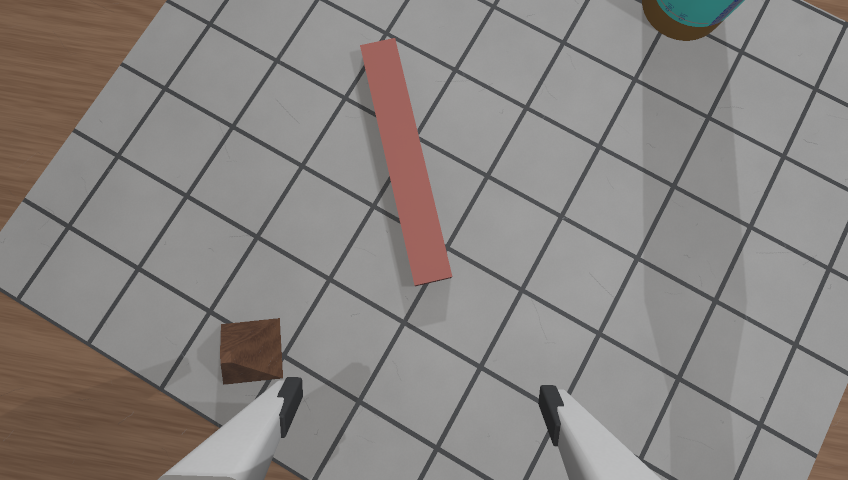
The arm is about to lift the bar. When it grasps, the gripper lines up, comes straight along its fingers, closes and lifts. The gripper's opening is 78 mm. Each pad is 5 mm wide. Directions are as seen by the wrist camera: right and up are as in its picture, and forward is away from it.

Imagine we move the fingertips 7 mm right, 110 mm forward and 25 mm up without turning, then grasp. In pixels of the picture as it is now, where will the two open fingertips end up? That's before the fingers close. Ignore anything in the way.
(365, 281) and (502, 285)

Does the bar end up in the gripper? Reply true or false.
false

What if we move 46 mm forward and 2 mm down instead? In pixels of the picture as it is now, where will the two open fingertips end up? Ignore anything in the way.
(330, 357) and (512, 363)

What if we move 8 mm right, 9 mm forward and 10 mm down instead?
(332, 406) and (555, 413)
